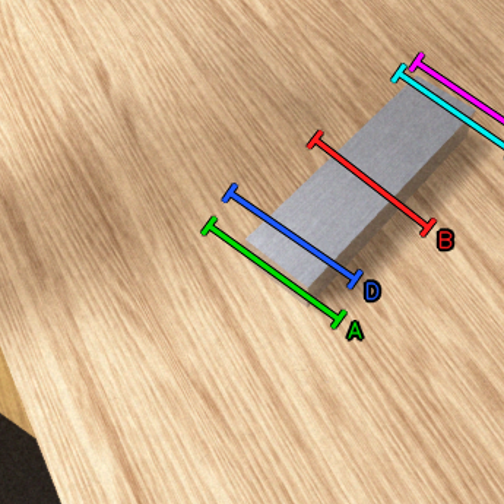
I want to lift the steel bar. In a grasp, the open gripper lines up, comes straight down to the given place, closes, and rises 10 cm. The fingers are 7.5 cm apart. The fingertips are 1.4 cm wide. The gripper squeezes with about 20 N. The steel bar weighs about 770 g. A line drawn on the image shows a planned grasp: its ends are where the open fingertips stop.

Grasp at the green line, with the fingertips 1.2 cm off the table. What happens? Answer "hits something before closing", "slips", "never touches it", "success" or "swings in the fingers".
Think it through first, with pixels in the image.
Open fingertips: (208, 225) and (338, 319)
Way in: clear.
The fingers overlap it by 0.8 cm from their tips.
Width at the pads: 3.6 cm
Once gripped, the pads press on it head-on.
Weight: about 770 g
Center of mass: (365, 183), 6.3 cm horizontally from the middle of where it's gripped
That's more twist than the pads can resist.
Answer: swings in the fingers
